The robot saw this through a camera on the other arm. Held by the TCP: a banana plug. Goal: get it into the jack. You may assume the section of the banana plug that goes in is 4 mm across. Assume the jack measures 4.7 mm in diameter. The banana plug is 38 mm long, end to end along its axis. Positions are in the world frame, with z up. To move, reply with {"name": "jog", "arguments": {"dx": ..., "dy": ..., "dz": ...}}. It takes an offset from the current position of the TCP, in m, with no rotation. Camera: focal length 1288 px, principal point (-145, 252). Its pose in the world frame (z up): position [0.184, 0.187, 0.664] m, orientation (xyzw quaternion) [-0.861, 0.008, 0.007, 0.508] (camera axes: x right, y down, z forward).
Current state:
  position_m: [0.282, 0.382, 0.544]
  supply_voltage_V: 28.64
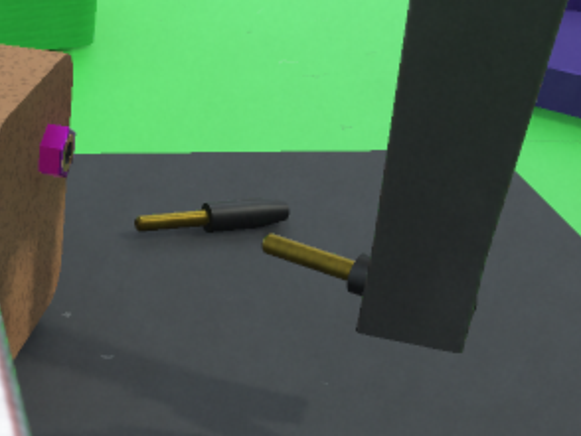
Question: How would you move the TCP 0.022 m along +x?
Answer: {"name": "jog", "arguments": {"dx": 0.022, "dy": 0.000, "dz": 0.000}}
